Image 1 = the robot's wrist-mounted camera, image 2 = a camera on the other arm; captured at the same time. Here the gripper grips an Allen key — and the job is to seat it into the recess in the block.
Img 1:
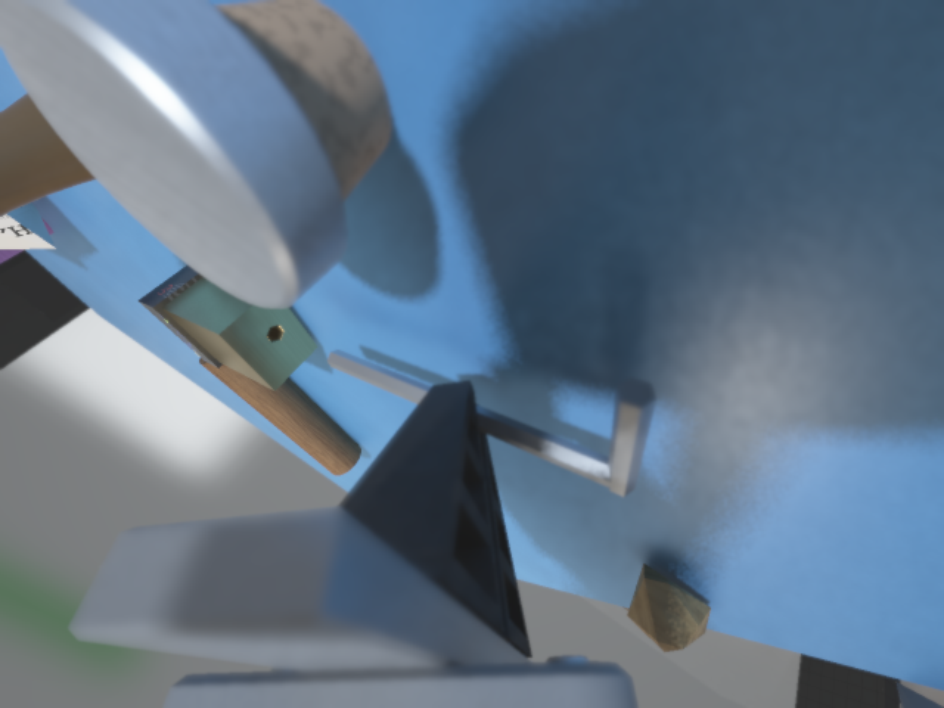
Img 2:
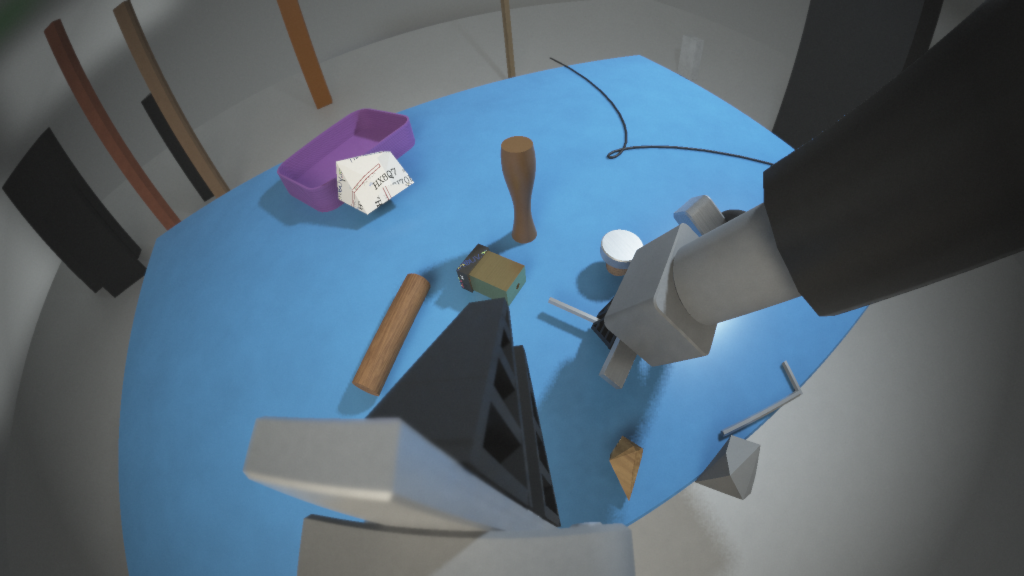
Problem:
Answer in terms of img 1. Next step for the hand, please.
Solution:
It's lined up and straight, so guide it straight in.
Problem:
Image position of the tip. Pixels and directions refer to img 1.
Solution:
(334,357)
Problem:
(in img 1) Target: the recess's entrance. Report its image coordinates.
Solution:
(275,333)
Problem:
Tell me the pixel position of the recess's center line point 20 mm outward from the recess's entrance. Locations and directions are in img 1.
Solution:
(316,350)
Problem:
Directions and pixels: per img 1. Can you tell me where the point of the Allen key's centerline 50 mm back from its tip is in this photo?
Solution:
(481,419)
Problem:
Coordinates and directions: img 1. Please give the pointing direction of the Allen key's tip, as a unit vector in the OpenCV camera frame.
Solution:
[-0.84, -0.28, 0.47]
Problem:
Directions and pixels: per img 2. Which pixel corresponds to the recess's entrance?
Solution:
(518,286)
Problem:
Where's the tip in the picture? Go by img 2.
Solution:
(549,299)
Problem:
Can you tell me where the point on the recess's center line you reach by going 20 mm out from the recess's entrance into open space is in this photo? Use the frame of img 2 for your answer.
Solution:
(540,295)
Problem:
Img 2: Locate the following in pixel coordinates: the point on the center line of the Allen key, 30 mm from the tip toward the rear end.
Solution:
(584,315)
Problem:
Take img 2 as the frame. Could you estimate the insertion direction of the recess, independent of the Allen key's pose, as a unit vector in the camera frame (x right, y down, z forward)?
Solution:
[-0.86, -0.38, 0.35]
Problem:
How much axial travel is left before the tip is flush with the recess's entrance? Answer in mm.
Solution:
28 mm
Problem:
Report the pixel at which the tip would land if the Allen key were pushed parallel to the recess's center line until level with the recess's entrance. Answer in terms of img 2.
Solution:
(518,286)
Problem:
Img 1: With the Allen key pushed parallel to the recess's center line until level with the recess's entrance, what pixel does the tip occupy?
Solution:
(275,333)
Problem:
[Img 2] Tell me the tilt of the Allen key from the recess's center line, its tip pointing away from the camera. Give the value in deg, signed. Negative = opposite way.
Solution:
0
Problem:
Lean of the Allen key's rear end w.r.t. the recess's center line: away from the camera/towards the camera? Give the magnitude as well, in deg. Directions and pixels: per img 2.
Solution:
0°
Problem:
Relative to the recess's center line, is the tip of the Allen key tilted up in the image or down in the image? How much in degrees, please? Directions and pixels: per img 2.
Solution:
Up, 1°
